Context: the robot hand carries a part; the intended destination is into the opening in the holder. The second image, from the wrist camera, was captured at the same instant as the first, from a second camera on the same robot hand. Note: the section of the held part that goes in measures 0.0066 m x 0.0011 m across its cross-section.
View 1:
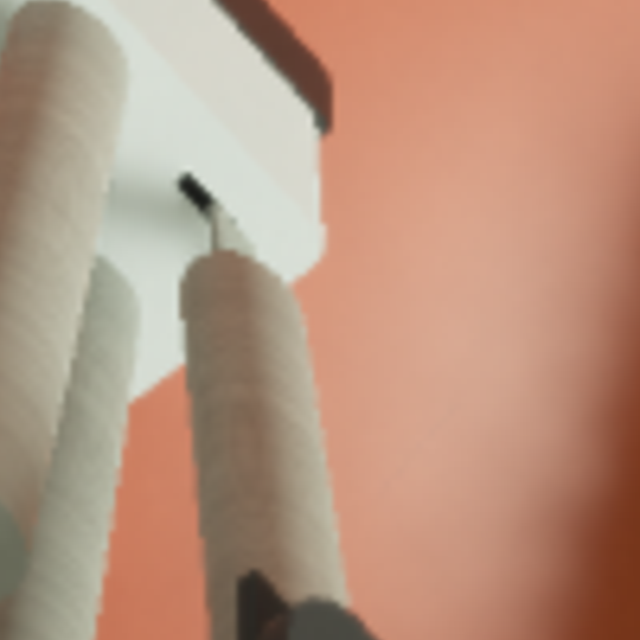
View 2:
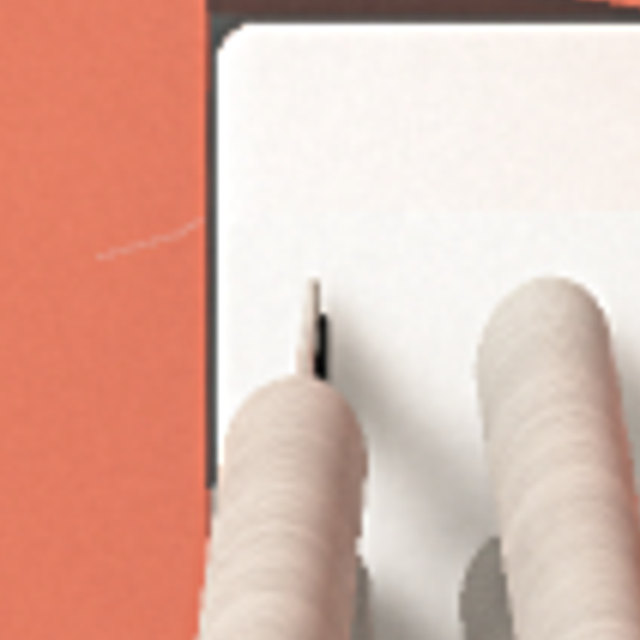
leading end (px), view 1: [231, 228]
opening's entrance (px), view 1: [206, 204]
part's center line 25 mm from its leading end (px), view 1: [247, 357]
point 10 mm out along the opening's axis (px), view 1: [203, 256]
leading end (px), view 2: [310, 321]
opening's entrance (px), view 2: [314, 362]
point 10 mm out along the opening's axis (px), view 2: [318, 445]
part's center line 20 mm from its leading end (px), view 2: [290, 491]
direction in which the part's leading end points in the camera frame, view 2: [0.09, -0.65, 0.76]
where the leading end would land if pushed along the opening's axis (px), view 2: [310, 319]
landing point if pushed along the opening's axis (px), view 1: [232, 226]
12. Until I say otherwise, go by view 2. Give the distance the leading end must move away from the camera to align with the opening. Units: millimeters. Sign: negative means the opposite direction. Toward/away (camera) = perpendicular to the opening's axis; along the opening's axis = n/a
3.2
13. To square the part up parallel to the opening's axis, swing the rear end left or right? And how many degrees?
5° right
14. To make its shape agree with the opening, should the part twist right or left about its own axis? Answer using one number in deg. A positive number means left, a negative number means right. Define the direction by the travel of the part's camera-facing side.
3
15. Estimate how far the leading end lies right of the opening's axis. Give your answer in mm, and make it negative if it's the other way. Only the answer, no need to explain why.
-0.1
